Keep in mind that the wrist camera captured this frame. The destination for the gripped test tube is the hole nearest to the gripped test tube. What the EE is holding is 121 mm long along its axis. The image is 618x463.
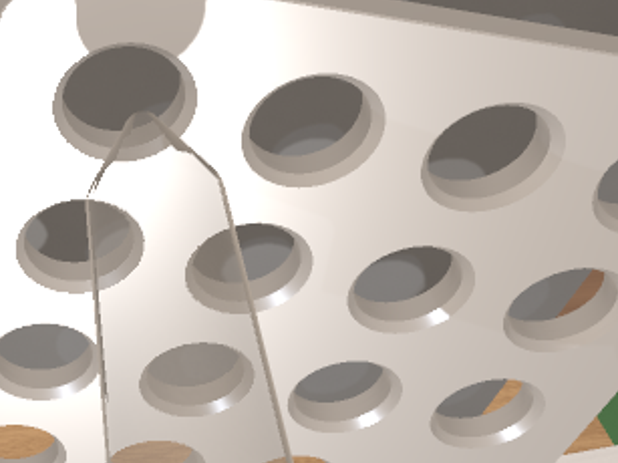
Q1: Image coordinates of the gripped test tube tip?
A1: [142, 123]

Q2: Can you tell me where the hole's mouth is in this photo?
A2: [124, 105]

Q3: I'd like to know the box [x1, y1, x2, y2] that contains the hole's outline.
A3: [62, 52, 186, 154]

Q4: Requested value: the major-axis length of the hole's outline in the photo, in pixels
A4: 125

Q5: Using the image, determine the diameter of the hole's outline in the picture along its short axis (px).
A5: 101

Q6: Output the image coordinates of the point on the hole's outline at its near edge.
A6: [114, 53]

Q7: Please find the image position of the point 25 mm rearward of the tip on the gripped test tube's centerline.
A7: [158, 219]

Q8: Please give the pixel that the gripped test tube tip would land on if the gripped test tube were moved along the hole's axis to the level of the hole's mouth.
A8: [136, 98]

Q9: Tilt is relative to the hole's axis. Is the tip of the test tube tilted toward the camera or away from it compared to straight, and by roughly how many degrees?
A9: Toward the camera, 3°

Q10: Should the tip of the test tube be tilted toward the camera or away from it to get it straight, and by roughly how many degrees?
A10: Away from the camera, 3°

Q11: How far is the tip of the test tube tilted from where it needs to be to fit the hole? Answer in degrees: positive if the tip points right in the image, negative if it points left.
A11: +2°

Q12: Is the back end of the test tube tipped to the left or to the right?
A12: left

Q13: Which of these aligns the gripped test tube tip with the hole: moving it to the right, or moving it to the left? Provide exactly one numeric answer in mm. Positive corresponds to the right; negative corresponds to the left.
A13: -2.5

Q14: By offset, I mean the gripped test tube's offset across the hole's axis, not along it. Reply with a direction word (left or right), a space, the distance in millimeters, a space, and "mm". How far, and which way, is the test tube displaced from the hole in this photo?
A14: right 2.5 mm
